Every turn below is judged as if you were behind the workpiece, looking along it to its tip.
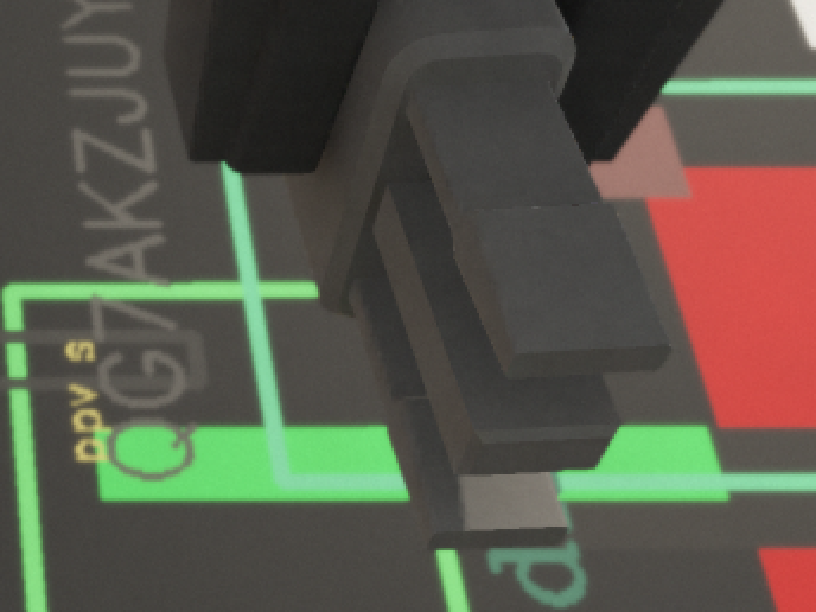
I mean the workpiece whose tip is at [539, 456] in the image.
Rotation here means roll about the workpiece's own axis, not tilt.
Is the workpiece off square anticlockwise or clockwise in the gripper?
clockwise
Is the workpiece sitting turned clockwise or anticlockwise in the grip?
clockwise
